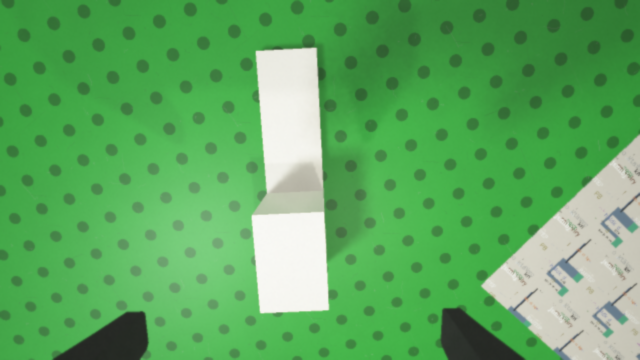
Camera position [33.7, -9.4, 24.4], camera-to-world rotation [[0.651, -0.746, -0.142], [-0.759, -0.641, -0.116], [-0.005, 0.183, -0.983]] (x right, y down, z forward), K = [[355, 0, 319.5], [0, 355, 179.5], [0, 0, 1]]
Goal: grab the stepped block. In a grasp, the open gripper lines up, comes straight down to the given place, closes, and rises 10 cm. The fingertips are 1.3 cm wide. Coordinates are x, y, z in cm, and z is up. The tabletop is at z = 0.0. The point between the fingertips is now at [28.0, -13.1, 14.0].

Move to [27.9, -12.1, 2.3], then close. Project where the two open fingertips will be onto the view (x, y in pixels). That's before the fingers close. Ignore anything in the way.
[220, 211] and [368, 209]

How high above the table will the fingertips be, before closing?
2.3 cm

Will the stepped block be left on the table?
No.

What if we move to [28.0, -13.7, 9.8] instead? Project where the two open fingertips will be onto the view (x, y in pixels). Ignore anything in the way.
[202, 278] and [417, 275]

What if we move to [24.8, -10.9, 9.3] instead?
[115, 287] and [322, 285]

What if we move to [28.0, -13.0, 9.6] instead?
[193, 267] and [406, 264]
